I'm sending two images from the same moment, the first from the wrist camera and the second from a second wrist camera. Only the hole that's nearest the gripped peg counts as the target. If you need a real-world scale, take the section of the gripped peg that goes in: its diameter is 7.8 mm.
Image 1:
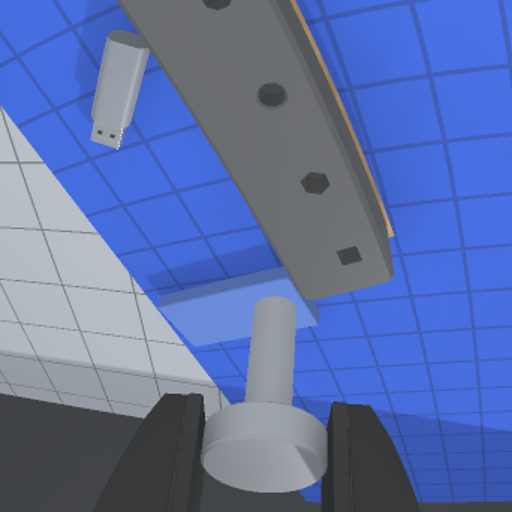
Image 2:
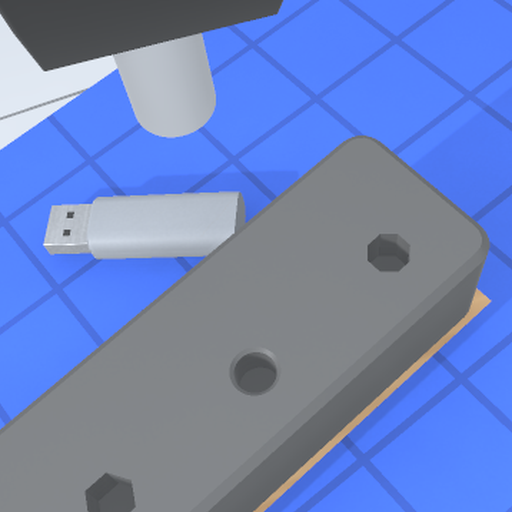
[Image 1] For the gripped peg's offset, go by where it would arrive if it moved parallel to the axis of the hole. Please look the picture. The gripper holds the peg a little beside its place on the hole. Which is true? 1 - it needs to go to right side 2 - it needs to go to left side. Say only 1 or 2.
2
